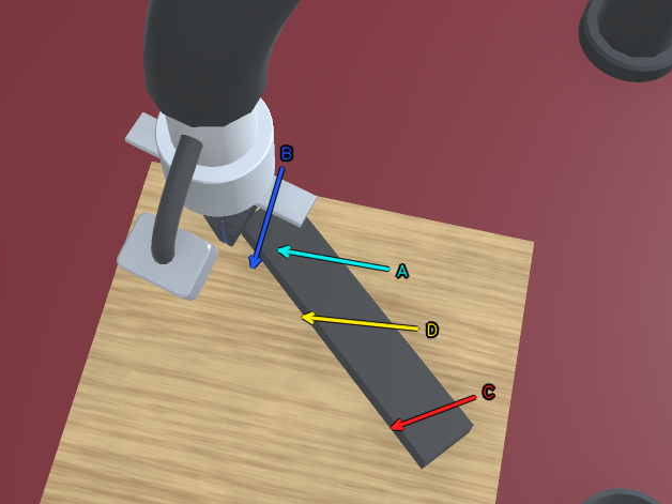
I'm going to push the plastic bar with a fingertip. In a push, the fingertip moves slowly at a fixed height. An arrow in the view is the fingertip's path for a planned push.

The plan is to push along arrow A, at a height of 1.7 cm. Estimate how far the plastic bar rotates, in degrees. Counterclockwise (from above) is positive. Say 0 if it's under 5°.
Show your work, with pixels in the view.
The push goes from (388, 269) to (279, 250).
In the view, it goes mostly left.
The center of mass is at (351, 324).
The push's line passes above the center of mass.
Pushing left, above the center of mass, turns it counterclockwise.
Answer: 16
